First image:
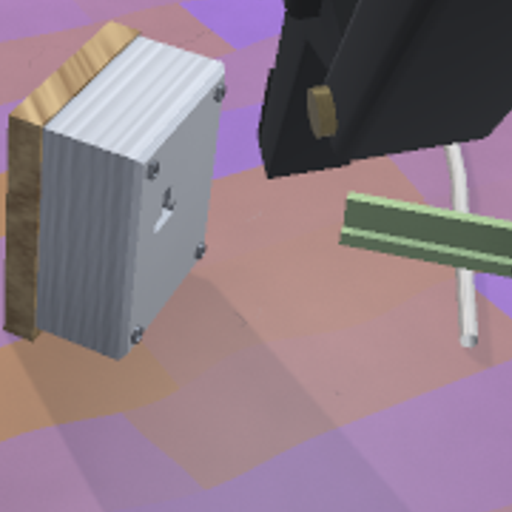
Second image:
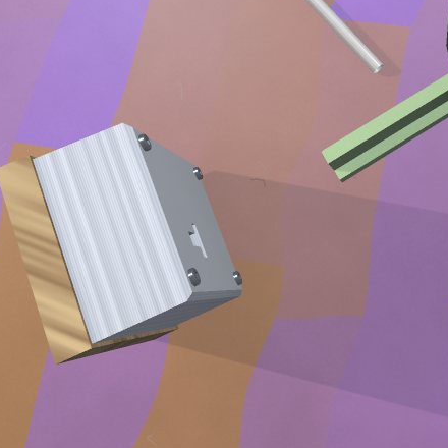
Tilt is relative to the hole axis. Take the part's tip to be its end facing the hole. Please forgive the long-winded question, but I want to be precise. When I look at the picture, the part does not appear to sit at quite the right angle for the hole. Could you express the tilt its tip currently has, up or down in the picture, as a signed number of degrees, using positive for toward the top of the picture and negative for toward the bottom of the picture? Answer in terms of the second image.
-8°

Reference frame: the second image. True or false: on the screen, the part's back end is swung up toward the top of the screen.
True

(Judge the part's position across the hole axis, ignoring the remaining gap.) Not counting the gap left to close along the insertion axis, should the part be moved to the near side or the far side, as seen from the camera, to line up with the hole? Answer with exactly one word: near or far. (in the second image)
far

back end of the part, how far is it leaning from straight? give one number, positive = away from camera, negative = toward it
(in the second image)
-4°

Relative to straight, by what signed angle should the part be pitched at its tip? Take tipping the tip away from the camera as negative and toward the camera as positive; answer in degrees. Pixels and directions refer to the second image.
+4°

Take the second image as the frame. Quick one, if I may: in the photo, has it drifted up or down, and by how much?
Up, 4.9 mm
